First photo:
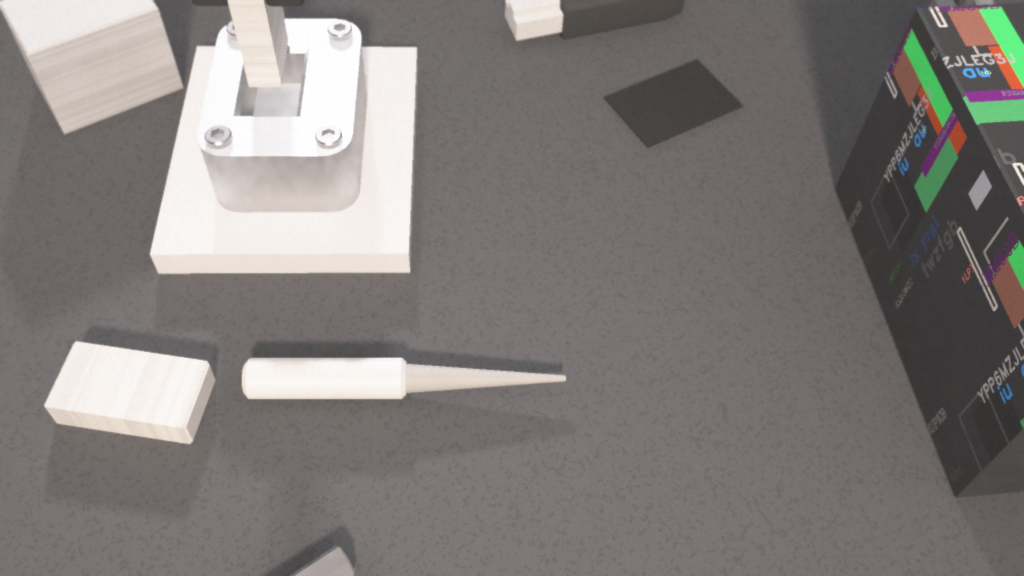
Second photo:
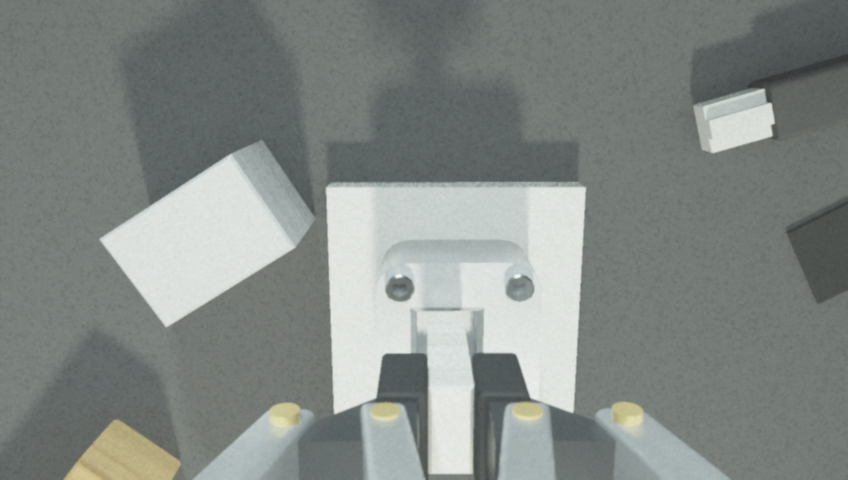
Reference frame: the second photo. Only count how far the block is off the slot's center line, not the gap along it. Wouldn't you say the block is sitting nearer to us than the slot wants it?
Yes
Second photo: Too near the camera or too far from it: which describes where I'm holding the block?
Too near the camera.
